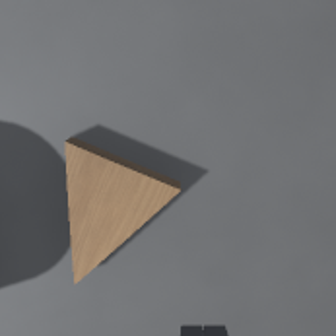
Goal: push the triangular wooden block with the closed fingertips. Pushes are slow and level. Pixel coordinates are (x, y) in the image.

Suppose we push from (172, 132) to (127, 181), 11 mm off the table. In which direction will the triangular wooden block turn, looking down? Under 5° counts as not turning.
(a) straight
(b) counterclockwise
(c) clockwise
a
